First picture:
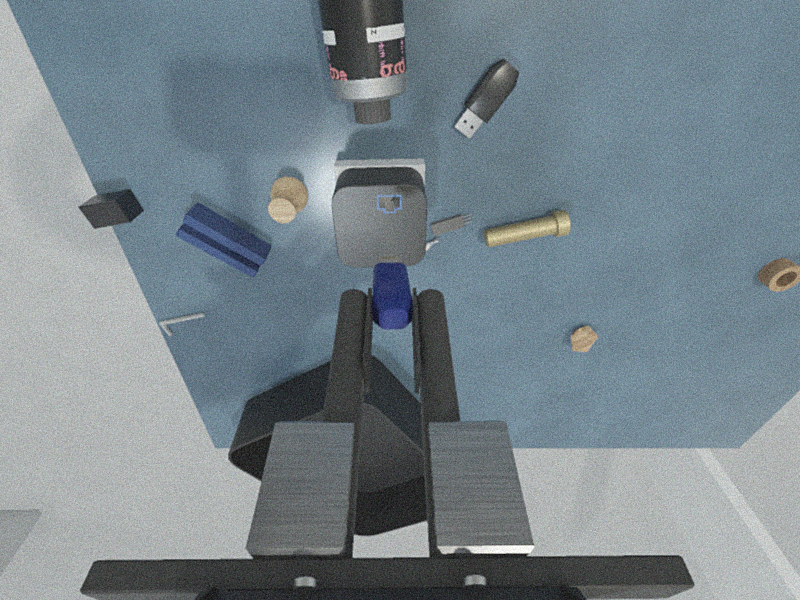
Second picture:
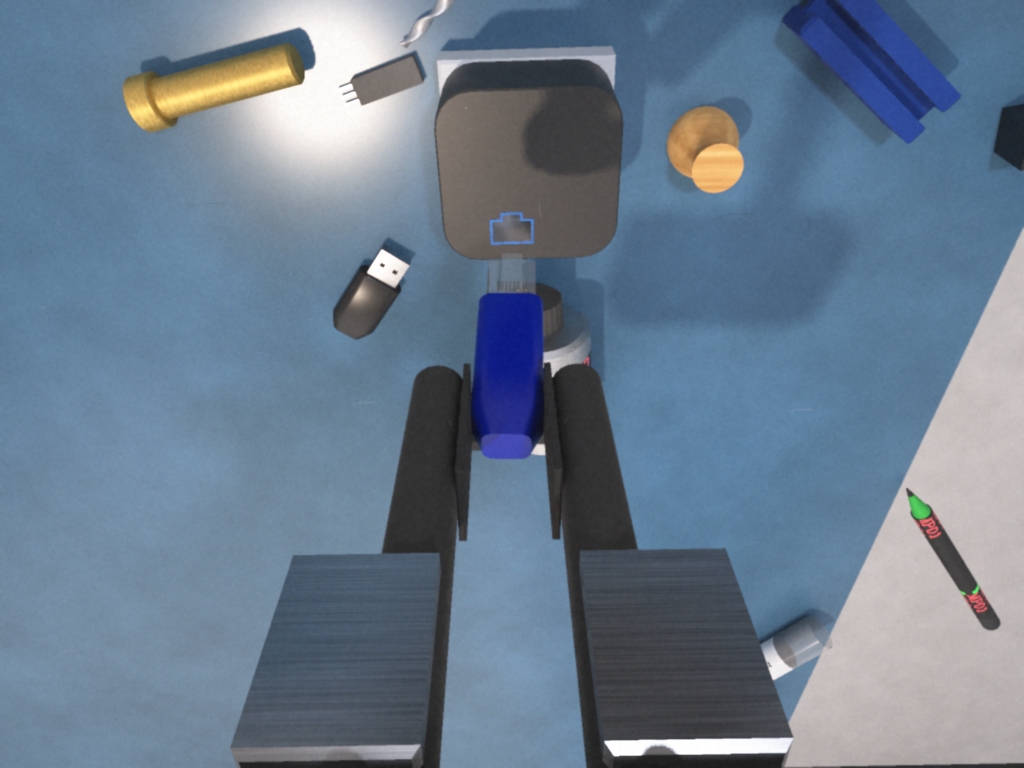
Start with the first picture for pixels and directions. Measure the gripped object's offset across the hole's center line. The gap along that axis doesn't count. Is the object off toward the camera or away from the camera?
away from the camera

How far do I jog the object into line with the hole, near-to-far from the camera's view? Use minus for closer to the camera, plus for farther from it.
-11 mm

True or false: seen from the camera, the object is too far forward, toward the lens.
False

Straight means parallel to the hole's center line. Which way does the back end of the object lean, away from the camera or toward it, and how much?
Toward the camera, 11.1 degrees.

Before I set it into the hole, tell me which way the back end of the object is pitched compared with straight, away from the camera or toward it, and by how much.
Toward the camera by 11.1°

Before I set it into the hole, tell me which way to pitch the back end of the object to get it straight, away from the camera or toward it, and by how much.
Away from the camera by 11.1°
